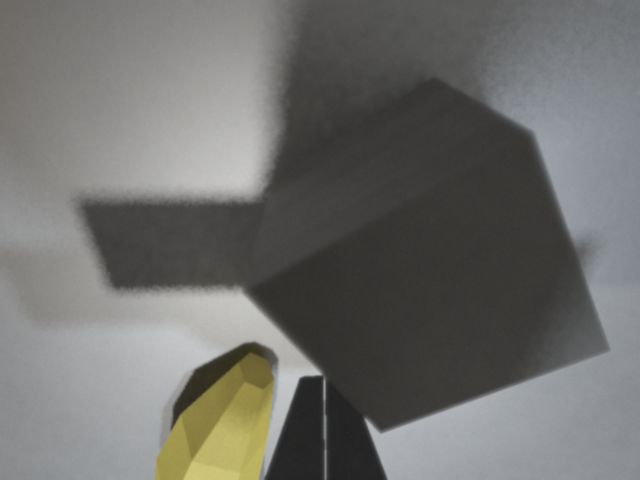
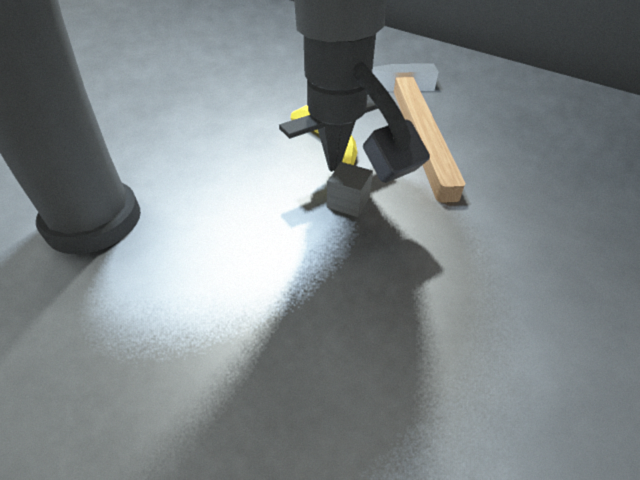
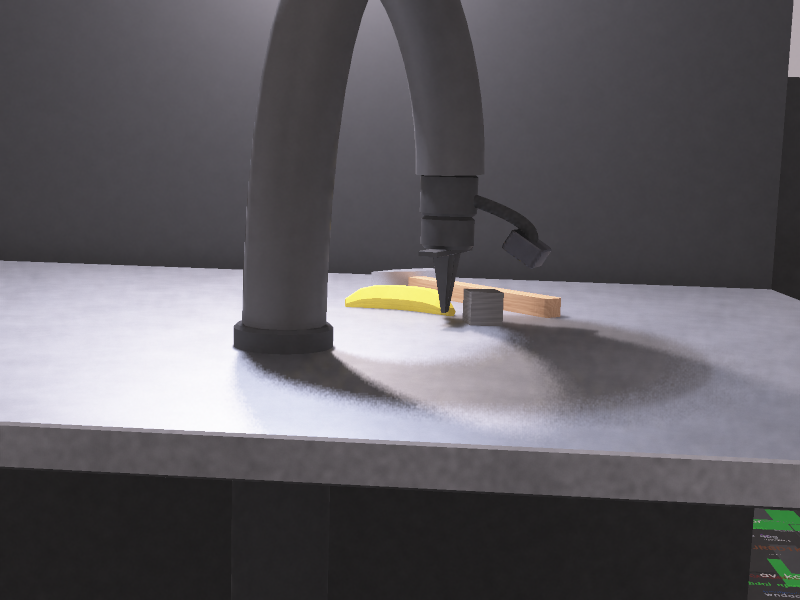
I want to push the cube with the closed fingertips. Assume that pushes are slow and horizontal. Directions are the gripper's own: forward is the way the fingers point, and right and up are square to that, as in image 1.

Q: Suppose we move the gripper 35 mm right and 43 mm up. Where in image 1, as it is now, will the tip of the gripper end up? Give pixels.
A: [494, 240]

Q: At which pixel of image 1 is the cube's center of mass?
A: [408, 248]

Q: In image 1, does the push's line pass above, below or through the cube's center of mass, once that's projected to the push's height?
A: Below it

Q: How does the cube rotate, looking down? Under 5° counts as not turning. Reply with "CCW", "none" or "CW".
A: CCW
